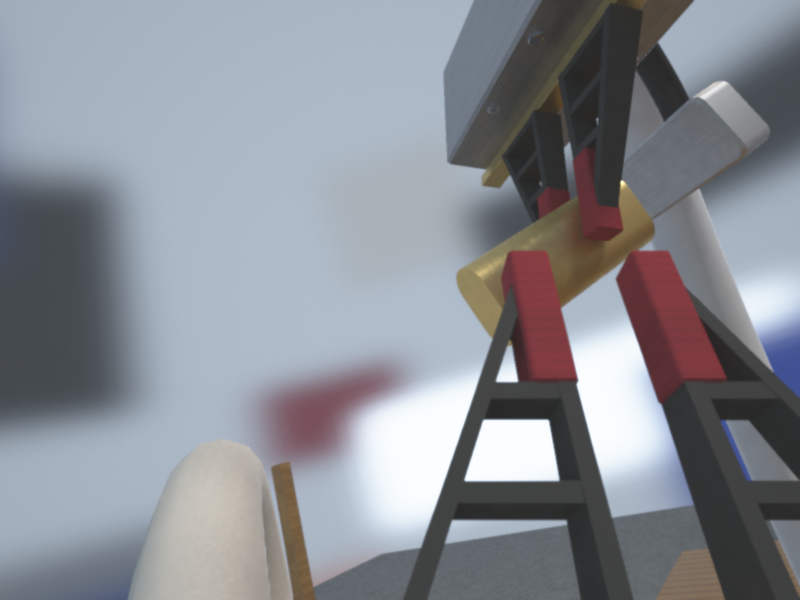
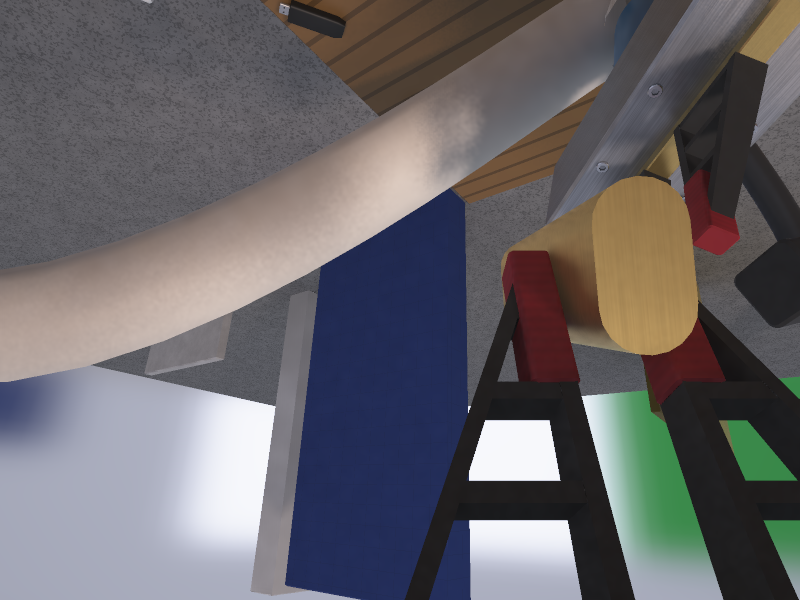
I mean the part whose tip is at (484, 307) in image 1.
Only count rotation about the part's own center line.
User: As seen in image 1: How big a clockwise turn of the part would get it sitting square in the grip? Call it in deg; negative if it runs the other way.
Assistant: -4.5
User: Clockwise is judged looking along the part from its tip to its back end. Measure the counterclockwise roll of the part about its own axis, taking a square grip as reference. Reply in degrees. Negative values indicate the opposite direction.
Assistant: -4.5
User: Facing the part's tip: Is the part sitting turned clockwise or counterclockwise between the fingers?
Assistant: Clockwise
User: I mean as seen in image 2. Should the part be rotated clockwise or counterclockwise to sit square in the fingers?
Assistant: Clockwise
